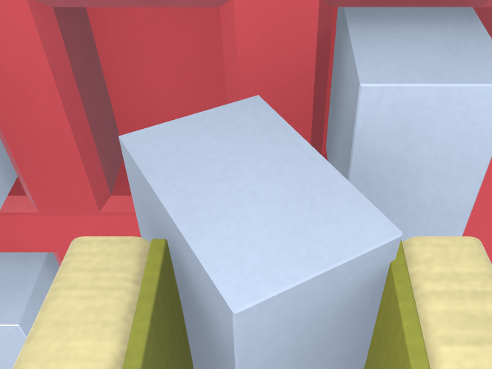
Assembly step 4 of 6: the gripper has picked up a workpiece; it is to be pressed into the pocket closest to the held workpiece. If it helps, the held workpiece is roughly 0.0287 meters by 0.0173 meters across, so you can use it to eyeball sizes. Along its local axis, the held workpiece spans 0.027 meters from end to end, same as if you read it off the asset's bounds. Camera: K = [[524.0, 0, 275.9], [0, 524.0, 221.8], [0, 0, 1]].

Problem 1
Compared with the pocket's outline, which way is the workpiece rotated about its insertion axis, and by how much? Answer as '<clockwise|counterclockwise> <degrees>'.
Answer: clockwise 2
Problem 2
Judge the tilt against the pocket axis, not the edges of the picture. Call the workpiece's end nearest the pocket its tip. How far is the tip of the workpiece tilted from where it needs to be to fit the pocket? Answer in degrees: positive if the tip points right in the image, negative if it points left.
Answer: -30°
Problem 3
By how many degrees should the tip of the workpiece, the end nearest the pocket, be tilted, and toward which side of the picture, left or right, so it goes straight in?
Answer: 30° to the right
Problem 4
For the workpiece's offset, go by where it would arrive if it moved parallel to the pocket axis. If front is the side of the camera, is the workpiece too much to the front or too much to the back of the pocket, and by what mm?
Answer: Too much to the back, 1.5 mm.
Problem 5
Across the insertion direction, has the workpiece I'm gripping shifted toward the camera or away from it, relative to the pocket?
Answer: It has shifted away from the camera.
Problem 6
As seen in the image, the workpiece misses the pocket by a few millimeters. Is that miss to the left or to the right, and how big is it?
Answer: To the right, 8.4 mm
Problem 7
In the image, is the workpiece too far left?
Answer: No
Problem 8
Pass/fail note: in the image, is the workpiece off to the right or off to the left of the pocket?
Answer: Off to the right
